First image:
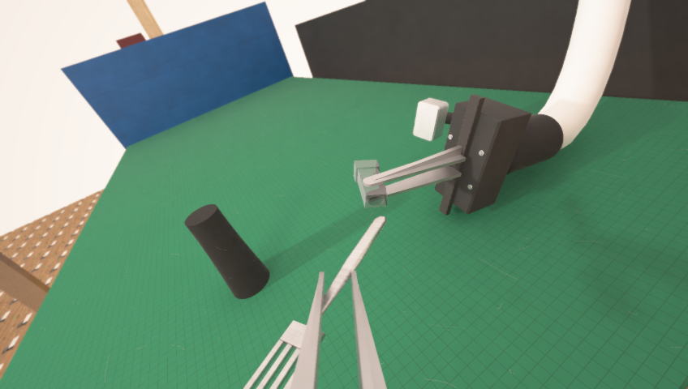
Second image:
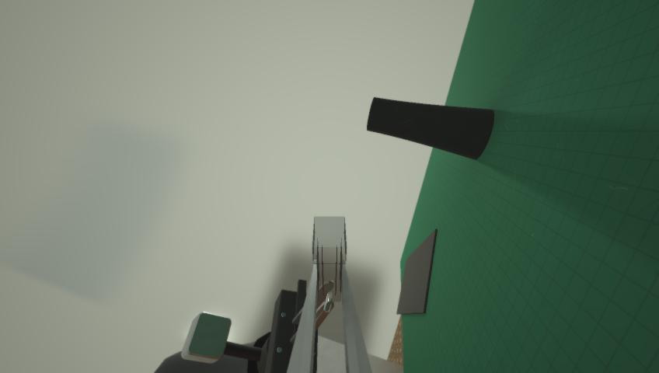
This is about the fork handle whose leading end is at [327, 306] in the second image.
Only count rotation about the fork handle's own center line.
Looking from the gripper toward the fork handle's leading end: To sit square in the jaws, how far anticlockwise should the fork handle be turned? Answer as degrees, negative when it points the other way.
-17

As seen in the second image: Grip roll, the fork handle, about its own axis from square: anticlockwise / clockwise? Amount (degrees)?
17 deg clockwise
